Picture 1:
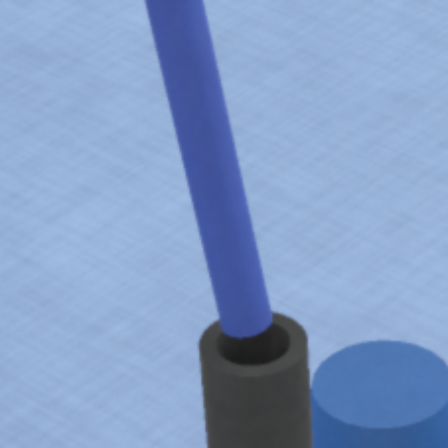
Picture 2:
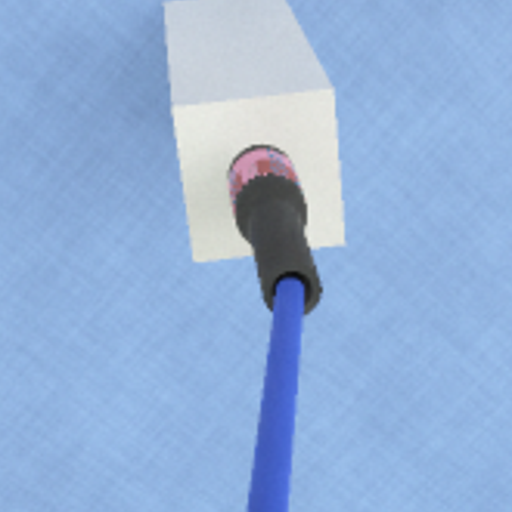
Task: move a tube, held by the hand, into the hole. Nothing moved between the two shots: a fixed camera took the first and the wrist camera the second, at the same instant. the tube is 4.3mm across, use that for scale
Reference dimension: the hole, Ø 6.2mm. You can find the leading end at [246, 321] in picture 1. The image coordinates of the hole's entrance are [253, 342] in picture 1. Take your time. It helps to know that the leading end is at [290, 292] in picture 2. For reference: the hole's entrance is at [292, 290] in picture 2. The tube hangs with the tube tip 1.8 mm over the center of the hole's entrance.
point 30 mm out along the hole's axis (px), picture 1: [232, 20]
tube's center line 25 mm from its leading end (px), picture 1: [186, 54]
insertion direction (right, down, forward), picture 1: [0.04, 0.76, 0.65]
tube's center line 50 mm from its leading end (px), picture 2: [275, 436]
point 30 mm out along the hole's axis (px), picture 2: [314, 372]
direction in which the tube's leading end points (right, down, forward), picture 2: [0.02, -0.50, 0.86]
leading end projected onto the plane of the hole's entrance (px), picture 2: [289, 288]
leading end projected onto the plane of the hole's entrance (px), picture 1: [248, 339]

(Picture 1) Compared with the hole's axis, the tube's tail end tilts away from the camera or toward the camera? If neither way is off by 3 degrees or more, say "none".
none

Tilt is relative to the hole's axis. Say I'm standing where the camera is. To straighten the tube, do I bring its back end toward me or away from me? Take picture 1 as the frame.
Toward

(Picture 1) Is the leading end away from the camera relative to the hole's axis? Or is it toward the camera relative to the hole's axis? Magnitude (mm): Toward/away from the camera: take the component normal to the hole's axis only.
away, 0.5 mm

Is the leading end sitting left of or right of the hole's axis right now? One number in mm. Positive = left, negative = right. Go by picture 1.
+0.4

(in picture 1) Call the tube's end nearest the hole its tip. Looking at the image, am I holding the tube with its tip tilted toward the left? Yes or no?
No

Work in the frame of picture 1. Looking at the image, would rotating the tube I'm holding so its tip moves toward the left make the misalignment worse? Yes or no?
No

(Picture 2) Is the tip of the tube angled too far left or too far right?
Too far right

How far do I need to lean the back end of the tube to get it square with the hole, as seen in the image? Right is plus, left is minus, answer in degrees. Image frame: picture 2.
7°
